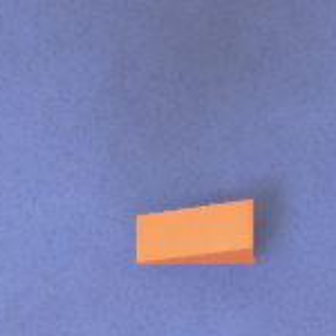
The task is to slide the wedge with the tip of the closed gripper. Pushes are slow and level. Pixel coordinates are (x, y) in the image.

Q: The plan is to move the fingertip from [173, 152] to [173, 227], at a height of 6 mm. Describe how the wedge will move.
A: It slides, and turns counterclockwise by about 35° (seen from above).
